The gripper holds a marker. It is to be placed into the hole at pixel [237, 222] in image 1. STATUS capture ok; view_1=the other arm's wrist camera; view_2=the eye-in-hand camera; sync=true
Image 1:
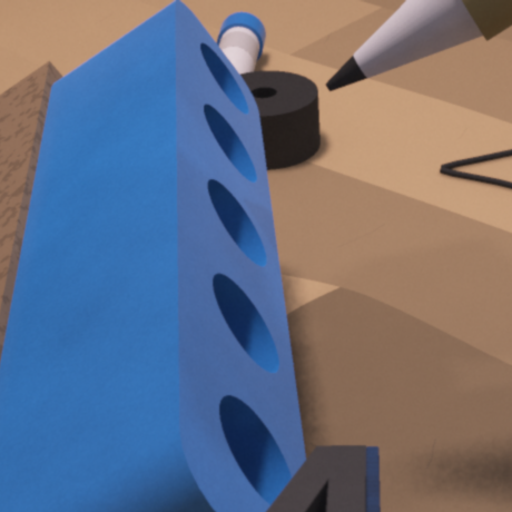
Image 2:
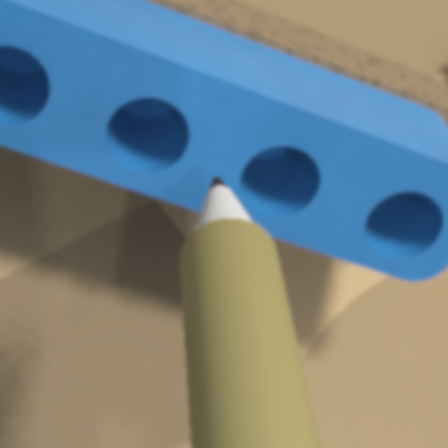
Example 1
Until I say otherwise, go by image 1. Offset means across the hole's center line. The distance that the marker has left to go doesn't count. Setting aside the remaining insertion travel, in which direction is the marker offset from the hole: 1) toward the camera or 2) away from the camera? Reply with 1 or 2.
2

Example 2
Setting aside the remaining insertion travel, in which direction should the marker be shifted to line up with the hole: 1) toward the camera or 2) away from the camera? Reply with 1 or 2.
1

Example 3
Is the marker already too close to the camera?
No

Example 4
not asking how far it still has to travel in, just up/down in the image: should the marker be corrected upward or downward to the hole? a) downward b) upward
a

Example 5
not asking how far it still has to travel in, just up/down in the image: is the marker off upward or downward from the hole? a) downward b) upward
b
